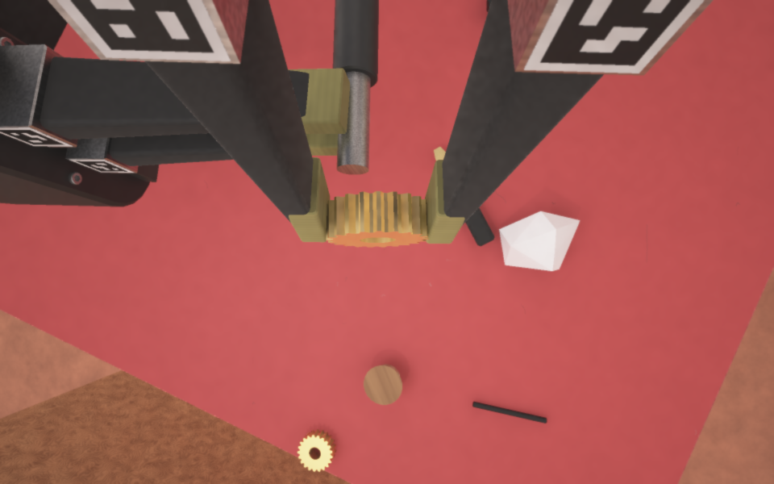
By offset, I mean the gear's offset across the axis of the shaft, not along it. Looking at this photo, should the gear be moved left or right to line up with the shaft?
It should be moved left.
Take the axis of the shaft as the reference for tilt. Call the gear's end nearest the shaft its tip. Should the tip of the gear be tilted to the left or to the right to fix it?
The tip should be tilted to the right.
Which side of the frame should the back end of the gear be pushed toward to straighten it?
Left
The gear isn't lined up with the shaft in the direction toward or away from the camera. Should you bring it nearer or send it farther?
Nearer
